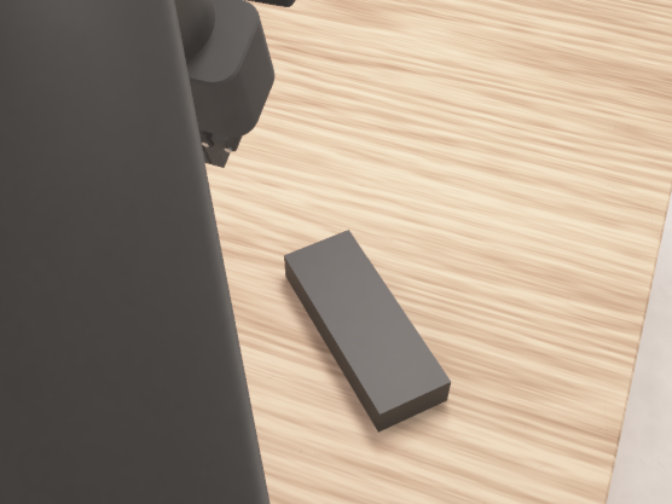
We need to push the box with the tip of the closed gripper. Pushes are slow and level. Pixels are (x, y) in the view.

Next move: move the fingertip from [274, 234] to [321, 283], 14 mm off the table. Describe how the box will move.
It slides along with almost no turn.
